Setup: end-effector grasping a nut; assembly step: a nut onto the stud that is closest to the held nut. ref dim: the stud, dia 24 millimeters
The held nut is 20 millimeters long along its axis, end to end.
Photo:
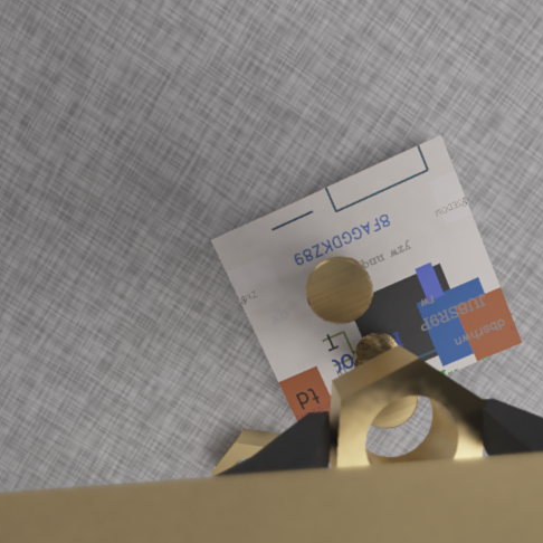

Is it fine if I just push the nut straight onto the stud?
No. Tilt the nut's back end 10° to the left, pivoting on its leading end. Move the nut 0.8 mm to the left and 2.1 mm further from the camera. Then slide it straight on.
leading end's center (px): x=393, y=417
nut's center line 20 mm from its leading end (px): x=412, y=442
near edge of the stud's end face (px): x=380, y=369
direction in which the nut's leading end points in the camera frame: [-0.16, -0.11, 0.98]
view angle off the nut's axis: 23°
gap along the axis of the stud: 24.8 mm
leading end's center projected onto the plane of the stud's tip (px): x=387, y=392
